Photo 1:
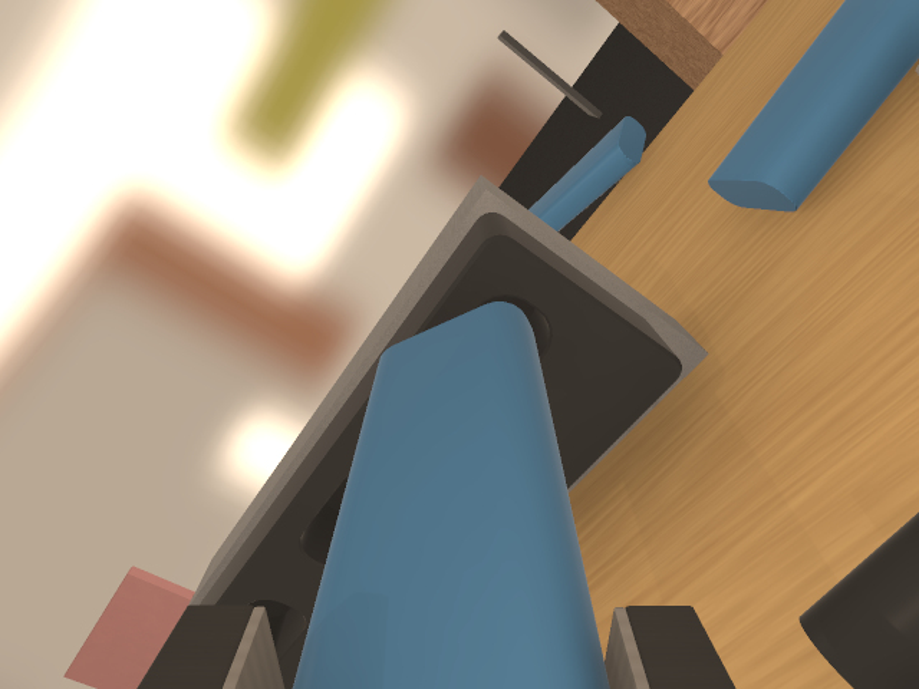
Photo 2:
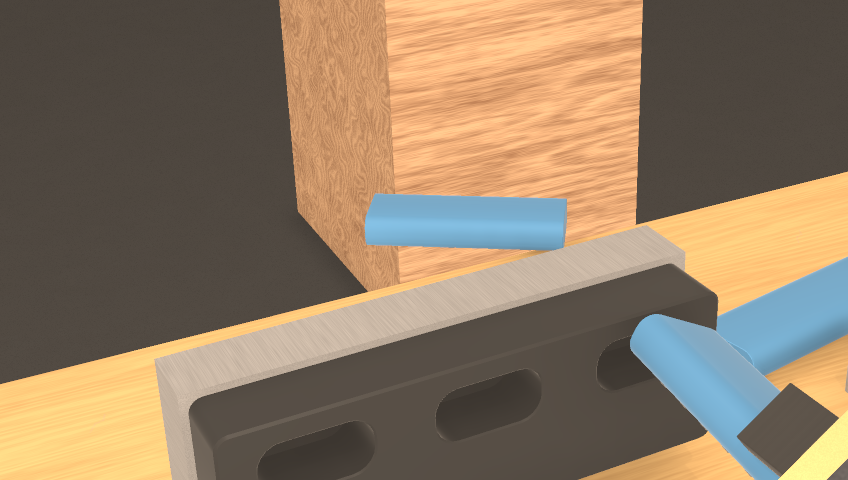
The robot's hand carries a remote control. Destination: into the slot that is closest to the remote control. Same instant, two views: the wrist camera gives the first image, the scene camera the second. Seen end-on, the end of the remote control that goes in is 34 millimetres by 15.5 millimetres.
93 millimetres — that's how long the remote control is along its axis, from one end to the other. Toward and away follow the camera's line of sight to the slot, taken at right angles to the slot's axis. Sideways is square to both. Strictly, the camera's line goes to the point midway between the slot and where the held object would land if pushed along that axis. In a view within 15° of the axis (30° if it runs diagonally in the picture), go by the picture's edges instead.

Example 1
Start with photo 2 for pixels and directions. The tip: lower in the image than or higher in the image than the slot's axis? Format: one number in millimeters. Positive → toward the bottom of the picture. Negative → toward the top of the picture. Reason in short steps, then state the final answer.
Tip at (674, 341), slot at (646, 357)
Gap along the axis ≈ 10.0 mm
Pushed straight in, it lands at (656, 327)
Its miss has a component of 29.1 px toward the top of the picture
Scale that way ≈ 3.04 px/mm
Offset = 29.1 / 3.04 = 9.6 mm
So: -9.6

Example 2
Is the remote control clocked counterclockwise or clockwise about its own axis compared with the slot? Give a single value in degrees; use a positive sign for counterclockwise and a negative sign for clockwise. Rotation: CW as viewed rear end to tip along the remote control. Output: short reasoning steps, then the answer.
Across its tip, its midline runs from (663, 361) to (685, 321)
Matched to the slot, that would run from (673, 361) to (675, 321)
So it's rolled about 28° clockwise
So: -28

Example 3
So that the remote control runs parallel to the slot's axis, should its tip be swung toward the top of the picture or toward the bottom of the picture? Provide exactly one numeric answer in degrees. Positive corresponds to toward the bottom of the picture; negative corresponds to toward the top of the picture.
5

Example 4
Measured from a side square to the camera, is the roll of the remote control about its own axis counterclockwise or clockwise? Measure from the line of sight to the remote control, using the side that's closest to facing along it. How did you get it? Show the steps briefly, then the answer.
Across its tip, its midline runs from (663, 361) to (685, 321)
Square to the camera, that would run from (657, 358) to (691, 324)
So it's rolled about 23° counterclockwise
So: counterclockwise

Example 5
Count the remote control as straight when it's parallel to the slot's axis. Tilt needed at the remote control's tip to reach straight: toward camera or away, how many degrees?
Toward, 2°

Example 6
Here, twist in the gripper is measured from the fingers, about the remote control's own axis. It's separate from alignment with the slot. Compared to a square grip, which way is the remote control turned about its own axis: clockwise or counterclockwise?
counterclockwise

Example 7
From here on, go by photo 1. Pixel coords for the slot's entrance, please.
(481, 367)

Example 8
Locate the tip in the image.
(455, 353)

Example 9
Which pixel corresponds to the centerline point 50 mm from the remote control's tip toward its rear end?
(447, 550)

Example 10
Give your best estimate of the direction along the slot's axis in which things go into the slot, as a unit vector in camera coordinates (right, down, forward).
[-0.02, -0.43, 0.90]

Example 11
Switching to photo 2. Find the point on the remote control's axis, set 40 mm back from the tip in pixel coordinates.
(742, 407)

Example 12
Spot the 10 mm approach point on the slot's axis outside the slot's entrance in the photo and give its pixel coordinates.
(664, 371)

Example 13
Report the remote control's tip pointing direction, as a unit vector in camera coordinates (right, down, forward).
[-0.36, -0.44, 0.82]

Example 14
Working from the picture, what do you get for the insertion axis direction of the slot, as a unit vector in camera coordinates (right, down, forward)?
[-0.44, -0.40, 0.81]

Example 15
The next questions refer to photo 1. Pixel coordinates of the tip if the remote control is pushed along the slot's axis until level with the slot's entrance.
(454, 334)

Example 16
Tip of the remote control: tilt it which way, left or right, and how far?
2° to the left

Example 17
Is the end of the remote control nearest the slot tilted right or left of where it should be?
right

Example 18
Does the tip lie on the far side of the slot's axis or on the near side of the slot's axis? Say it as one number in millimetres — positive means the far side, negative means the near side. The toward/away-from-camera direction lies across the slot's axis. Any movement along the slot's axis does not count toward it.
-9.2
